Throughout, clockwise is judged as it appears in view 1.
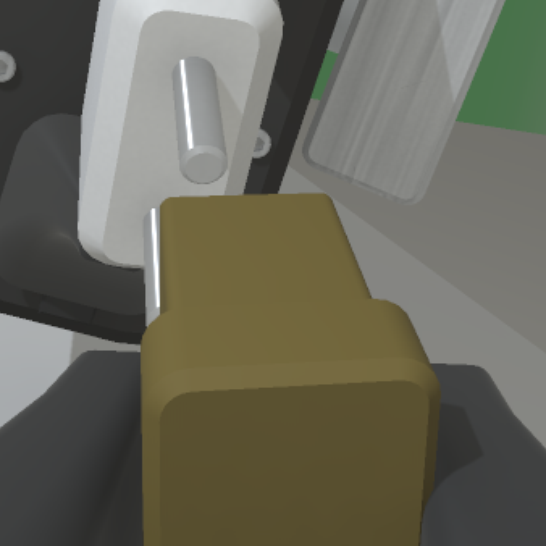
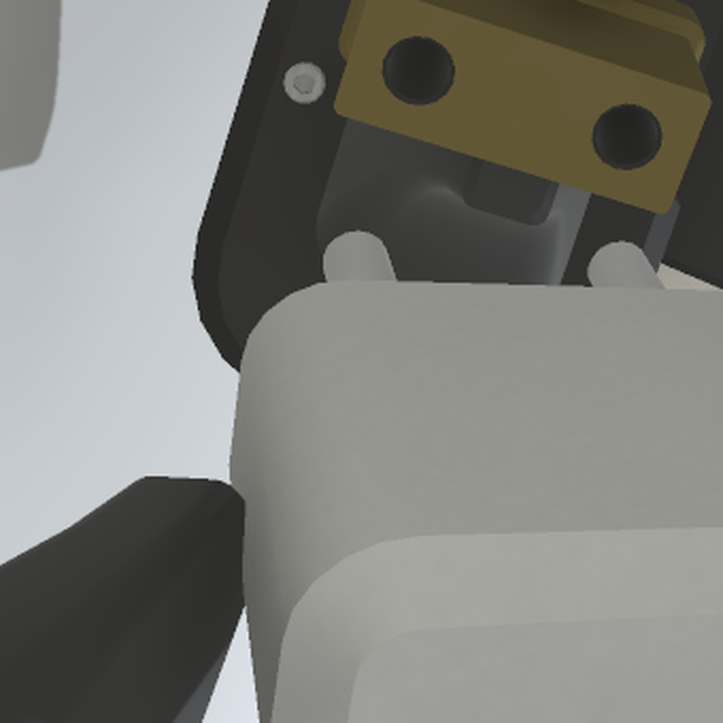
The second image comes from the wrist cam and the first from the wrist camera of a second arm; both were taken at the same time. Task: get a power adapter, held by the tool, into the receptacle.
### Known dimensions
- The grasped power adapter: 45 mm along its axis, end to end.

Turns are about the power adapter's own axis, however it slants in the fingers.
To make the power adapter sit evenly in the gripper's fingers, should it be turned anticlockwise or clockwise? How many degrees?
Clockwise, 10°
